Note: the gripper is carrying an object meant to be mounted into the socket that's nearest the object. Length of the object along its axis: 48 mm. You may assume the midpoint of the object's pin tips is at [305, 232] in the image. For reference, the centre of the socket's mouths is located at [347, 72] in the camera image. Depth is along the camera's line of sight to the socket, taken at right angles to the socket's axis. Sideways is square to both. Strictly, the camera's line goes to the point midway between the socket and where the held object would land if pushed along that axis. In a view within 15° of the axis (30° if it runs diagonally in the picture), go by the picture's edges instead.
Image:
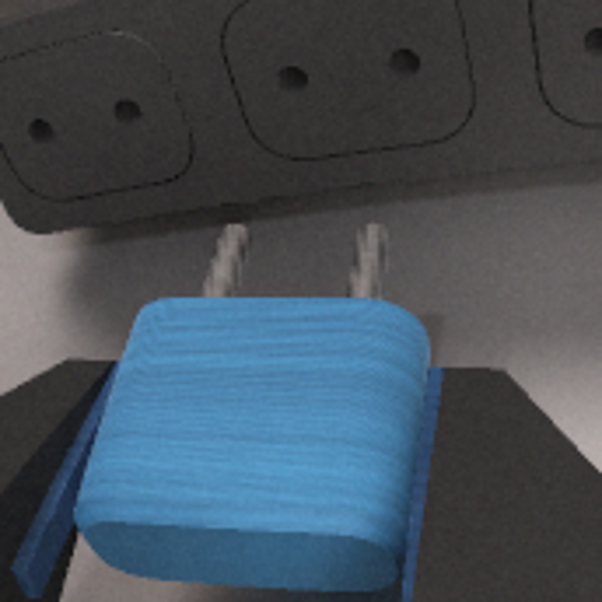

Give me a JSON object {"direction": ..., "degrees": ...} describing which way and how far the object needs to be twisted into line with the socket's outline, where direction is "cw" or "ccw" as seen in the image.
{"direction": "ccw", "degrees": 9}

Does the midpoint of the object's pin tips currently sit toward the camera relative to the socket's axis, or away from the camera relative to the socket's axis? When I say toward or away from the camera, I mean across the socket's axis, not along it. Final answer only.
away

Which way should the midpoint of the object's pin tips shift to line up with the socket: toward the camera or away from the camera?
toward

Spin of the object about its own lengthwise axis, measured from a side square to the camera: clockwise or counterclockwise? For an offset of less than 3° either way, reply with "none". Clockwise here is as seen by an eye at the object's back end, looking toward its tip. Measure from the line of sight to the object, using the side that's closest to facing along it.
counterclockwise

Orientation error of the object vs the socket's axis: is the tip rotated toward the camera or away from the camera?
toward

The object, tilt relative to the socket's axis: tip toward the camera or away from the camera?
toward

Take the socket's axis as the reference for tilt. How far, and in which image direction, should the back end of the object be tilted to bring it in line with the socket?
2° to the left

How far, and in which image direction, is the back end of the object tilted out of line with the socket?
2° to the right
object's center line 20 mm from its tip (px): [278, 346]
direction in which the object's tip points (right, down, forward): [0.00, -0.77, 0.63]
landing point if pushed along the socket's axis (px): [346, 97]
